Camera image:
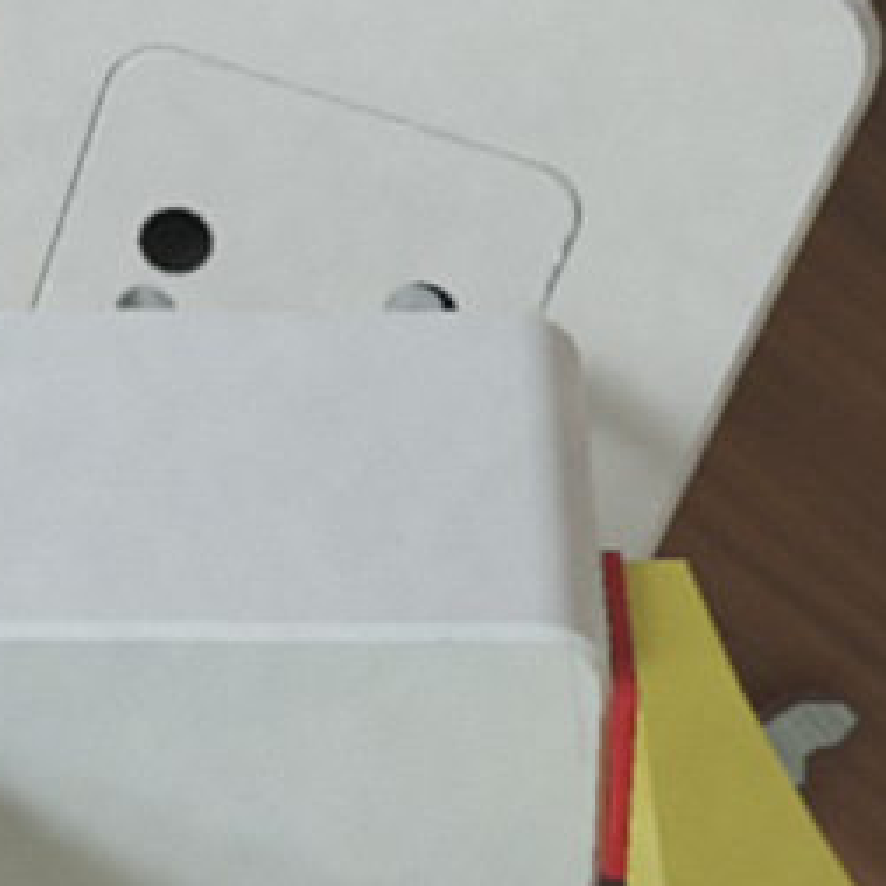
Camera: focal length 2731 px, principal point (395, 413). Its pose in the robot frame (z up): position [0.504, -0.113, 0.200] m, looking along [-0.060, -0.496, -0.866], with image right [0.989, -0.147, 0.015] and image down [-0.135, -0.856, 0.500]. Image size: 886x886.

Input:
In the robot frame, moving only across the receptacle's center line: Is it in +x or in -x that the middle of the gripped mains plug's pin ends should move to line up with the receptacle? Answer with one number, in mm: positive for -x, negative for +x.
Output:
-1
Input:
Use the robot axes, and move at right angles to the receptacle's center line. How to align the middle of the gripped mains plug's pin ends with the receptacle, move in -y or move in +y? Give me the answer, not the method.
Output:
-y
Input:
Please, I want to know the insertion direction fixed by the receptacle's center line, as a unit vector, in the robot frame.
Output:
[0.00, 0.00, -1.00]
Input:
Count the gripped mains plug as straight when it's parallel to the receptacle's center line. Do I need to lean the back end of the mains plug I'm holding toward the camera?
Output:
Yes.
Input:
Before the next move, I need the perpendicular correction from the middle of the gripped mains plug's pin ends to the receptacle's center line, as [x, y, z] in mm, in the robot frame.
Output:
[1.3, -0.9, 0.0]
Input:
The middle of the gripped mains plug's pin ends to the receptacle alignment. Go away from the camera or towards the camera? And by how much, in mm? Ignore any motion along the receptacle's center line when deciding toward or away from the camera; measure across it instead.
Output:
Away, 1 mm
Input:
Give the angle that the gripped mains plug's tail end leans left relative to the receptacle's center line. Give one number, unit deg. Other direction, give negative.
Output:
1
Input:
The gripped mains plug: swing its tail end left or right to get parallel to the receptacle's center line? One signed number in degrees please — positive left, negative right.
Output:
-1
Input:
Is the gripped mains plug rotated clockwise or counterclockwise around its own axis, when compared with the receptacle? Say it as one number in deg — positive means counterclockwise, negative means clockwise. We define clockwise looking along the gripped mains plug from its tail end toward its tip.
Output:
20
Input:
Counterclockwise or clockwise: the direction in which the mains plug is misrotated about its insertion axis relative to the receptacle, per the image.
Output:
counterclockwise
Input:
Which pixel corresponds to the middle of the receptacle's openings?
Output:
(299, 278)
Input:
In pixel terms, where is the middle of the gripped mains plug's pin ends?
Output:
(278, 308)
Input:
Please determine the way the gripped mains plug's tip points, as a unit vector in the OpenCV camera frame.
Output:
[0.01, -0.55, 0.83]
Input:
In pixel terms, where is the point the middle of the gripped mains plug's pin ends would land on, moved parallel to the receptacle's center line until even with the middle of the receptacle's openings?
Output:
(280, 270)
